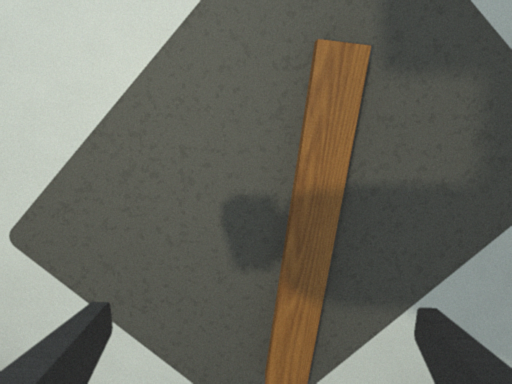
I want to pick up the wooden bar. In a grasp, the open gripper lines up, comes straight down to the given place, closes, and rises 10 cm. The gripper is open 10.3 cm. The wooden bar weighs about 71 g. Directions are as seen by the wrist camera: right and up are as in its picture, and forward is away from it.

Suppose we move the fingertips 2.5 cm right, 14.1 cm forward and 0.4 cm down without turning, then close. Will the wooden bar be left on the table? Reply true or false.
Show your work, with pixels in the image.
Open fingertips: (220, 258) and (370, 261)
Their height above the table: 0.4 cm
Way in: clear.
The fingers overlap it by 1.2 cm from their tips.
Width at the pads: 3.1 cm
Once gripped, the pads press on it about 5° from head-on.
Weight: about 71 g
Center of mass: (309, 235), 2.1 cm horizontally from the middle of where it's gripped
The pads can hold that.
Answer: false

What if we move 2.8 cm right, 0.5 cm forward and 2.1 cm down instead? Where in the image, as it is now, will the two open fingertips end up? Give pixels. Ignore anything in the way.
(194, 370) and (490, 377)

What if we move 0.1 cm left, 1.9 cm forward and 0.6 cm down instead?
(126, 317) and (393, 322)
